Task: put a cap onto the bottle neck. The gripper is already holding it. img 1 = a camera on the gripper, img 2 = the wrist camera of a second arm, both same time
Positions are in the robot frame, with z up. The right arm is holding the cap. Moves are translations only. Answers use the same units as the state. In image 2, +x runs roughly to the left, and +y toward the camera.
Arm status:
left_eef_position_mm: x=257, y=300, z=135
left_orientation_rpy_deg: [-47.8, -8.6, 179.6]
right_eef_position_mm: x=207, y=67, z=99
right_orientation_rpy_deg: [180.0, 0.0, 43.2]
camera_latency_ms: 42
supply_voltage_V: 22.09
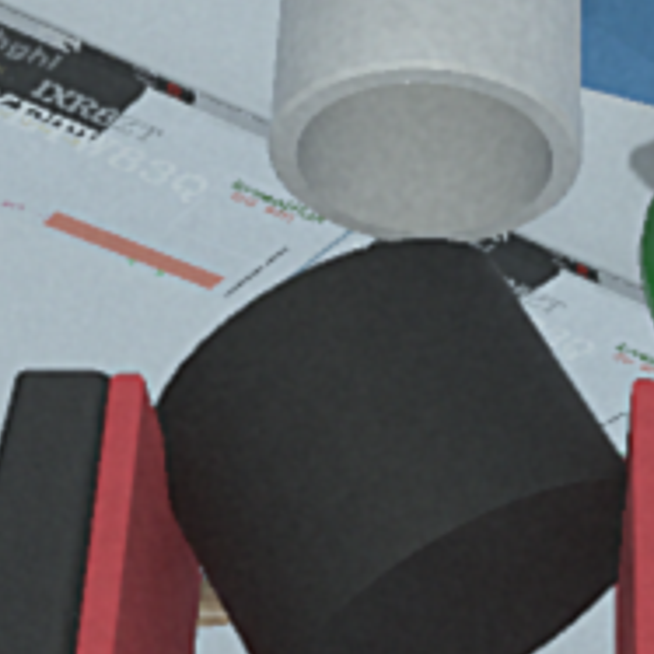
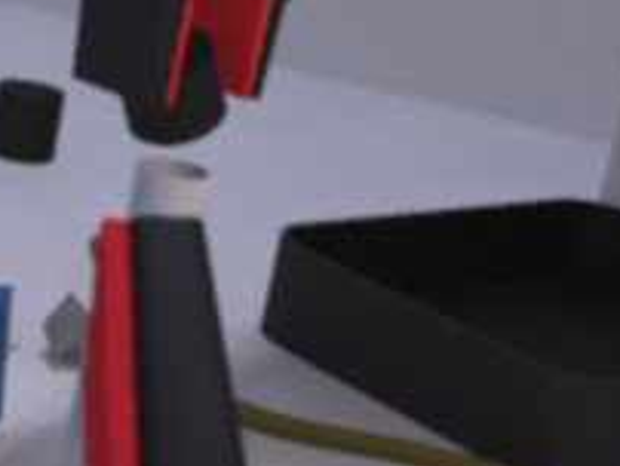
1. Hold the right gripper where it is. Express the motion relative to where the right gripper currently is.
x=0, y=0, z=0
